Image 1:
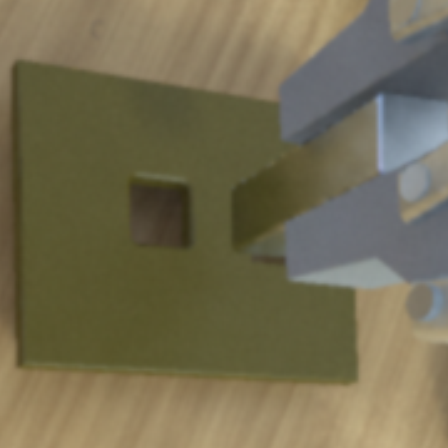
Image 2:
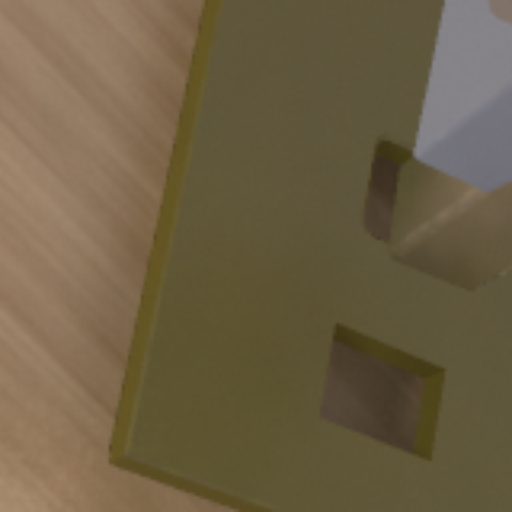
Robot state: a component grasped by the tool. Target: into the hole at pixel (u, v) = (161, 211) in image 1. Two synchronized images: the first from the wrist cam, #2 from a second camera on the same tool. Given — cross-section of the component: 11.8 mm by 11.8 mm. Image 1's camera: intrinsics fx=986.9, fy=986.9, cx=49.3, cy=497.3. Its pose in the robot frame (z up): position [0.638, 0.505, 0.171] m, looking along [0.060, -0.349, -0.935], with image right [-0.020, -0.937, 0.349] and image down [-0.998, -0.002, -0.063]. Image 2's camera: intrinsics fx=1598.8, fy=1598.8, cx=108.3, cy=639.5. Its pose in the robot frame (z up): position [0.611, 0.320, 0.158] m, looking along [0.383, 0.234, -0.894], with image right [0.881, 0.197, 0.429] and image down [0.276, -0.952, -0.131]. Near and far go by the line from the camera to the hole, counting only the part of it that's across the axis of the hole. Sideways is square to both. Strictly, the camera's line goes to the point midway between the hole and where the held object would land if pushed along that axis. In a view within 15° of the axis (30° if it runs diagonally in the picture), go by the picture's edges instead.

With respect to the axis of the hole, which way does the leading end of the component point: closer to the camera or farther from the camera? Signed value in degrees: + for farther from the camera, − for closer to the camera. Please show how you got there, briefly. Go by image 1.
If it were straight, the component would be seen about 37° from end-on
It's seen about 34° from end-on
Its tail end leans 37 - 34 = 3° closer to the camera, so its leading end points farther from the camera
So: 3
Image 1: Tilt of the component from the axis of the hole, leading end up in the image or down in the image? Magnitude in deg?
1° up
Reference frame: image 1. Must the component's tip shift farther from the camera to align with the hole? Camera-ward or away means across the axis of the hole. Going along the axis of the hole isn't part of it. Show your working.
Image 1: leading end at (260, 222), hole at (161, 211)
Image 2: leading end at (438, 229), hole at (416, 201)
Let g be the gap along the axis, d the offset away from image 1's camera, and s the offset downward in image 1
s ≈ 11.3 mm
In image 1 it looks 13.0 mm out along the axis: 0.55 g + 0.84 d - 0.05 s = 13.0
In image 2 it looks 0.5 mm out along the axis: 0.68 g - 0.18 d - 0.71 s = 0.5
Solving: g = 14.3 mm, d = 6.8 mm
So: No
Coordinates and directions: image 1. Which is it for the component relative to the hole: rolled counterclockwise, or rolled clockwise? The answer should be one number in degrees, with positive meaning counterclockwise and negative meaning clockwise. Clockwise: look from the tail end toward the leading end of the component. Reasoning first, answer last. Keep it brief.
Across its leading end, its midline runs from (259, 188) to (260, 255)
Matched to the hole, that would run from (260, 188) to (260, 255)
So it's rolled about 1° counterclockwise
So: 1
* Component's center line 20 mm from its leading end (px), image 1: (325, 186)
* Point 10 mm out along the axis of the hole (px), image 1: (187, 192)
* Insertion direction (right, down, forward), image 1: [-0.35, 0.06, 0.94]
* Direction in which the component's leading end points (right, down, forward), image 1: [-0.31, 0.01, 0.95]
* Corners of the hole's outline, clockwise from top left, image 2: (381, 133), (466, 174), (451, 267), (364, 228)
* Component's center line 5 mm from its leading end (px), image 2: (465, 209)
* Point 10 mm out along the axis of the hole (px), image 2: (469, 167)
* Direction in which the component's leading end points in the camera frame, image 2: [-0.39, 0.18, 0.90]
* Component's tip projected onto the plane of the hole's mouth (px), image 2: (362, 273)
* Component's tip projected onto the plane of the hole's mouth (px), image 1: (218, 246)
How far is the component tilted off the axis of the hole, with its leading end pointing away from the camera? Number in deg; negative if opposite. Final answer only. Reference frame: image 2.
0
